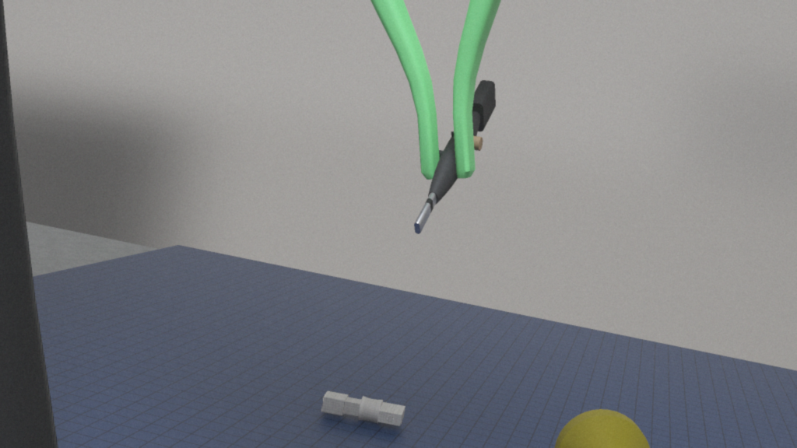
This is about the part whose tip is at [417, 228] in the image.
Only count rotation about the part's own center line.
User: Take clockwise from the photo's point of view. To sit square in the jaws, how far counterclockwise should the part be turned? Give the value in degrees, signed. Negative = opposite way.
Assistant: 10
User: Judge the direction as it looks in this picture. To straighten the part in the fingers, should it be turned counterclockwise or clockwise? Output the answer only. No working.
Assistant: Counterclockwise
